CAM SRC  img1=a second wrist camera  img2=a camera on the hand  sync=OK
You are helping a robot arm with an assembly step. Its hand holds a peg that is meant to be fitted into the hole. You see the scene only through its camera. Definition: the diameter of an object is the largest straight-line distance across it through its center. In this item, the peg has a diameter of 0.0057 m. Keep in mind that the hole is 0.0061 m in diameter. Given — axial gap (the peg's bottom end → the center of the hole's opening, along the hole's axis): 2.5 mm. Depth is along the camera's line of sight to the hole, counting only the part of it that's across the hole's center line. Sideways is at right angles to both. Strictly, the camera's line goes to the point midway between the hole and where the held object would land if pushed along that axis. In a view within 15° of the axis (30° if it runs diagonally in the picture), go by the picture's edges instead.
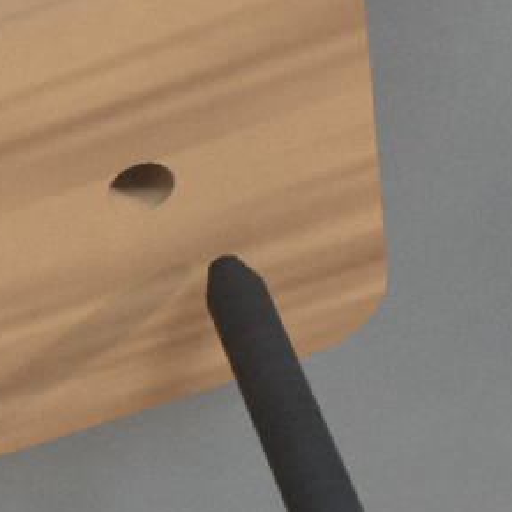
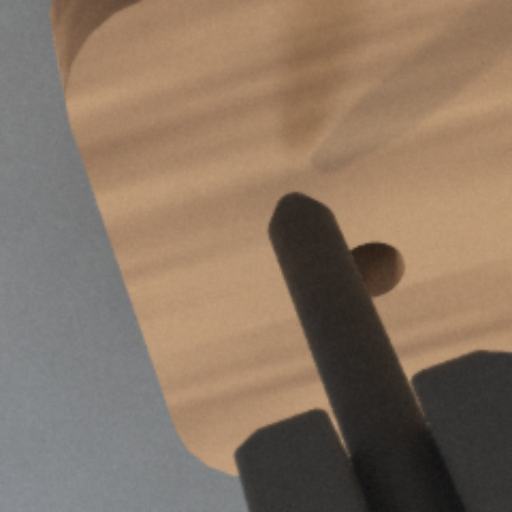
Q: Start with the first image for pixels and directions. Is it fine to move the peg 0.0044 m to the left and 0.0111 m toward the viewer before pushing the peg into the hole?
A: No. Tilt the peg's back end 2° toward the viewer, pivoting on its tip. Then make that move, and slide it straight in.
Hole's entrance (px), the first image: (141,189)
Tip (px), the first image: (223,265)
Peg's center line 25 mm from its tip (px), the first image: (318,494)
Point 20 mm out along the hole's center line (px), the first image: (205,362)
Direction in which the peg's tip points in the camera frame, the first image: [-0.18, -0.76, 0.62]
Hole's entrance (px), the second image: (370,270)
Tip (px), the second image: (293,207)
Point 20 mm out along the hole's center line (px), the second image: (438,419)
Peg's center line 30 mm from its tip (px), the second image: (386,435)
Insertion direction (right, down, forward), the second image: [-0.01, -0.48, 0.88]
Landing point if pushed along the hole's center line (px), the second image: (287,191)
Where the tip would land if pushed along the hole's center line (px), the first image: (215,246)

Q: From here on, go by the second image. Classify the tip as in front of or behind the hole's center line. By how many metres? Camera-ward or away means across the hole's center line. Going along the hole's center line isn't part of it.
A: In front, 0.0113 m

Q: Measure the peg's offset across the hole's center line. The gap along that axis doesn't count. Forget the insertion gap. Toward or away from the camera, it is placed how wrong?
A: Too much toward the camera
